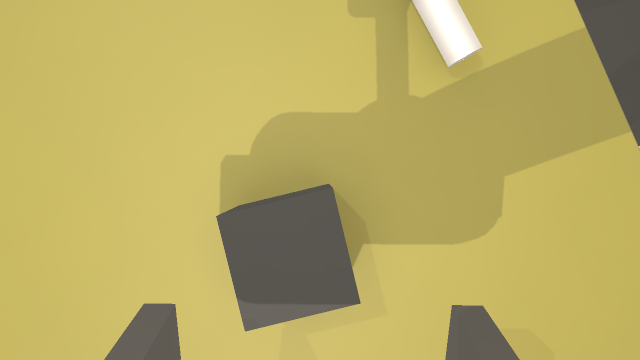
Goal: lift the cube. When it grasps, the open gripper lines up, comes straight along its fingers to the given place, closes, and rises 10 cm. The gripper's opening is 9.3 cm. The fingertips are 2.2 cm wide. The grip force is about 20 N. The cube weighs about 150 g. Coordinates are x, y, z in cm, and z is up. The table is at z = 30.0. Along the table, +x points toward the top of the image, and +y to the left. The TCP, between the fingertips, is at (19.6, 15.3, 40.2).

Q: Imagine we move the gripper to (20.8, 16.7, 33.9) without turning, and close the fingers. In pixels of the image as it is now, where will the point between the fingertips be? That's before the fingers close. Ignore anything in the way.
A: (287, 255)

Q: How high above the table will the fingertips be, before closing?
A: 3.9 cm

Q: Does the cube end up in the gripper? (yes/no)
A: yes

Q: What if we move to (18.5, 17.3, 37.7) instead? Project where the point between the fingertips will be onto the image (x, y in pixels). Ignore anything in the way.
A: (265, 331)

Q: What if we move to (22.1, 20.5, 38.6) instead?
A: (180, 248)
